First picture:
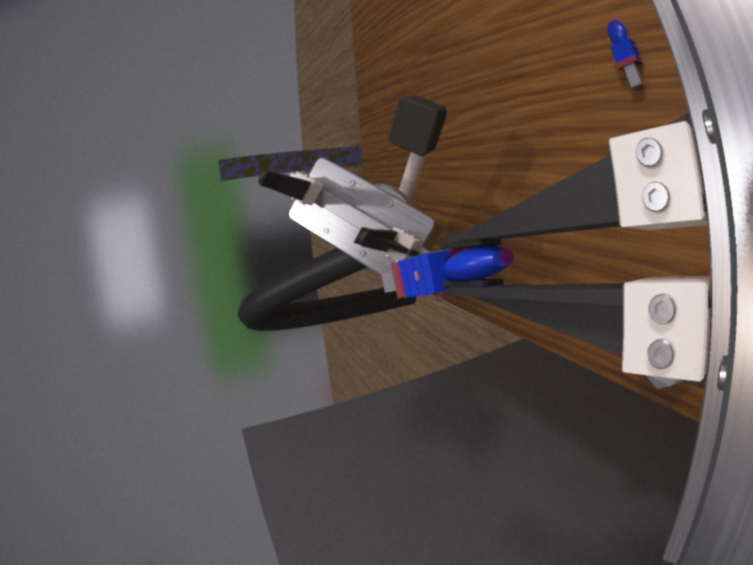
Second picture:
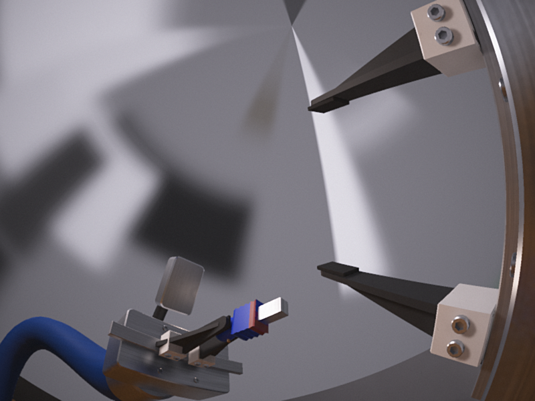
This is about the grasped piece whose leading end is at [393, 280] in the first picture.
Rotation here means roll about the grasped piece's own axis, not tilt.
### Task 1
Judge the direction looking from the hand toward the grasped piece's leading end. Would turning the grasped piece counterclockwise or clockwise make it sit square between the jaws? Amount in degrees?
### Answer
Clockwise, 6°

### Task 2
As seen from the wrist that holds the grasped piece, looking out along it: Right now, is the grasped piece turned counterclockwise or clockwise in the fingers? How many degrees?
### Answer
Counterclockwise, 6°

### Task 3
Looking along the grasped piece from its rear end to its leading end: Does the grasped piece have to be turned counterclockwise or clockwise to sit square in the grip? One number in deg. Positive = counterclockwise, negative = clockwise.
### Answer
-6
